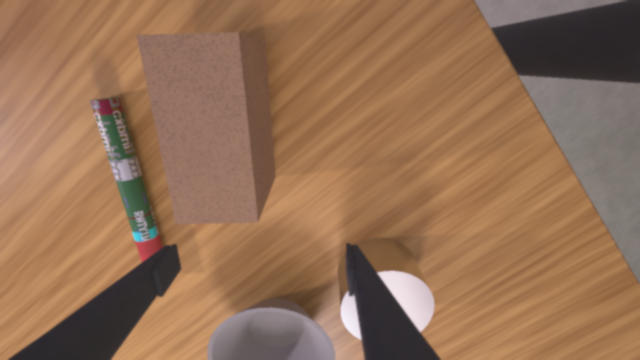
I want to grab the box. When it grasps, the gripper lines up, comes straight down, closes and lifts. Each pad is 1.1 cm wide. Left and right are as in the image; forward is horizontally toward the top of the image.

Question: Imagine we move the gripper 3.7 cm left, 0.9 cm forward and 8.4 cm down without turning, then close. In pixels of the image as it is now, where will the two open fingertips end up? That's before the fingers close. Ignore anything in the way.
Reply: (175, 163) and (274, 163)

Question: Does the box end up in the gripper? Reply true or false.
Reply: true

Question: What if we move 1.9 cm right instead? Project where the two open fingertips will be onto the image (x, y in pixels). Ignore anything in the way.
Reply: (231, 256) and (398, 255)

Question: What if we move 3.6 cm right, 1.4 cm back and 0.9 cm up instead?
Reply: (277, 303) and (448, 303)

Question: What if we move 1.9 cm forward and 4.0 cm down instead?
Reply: (208, 172) and (339, 172)
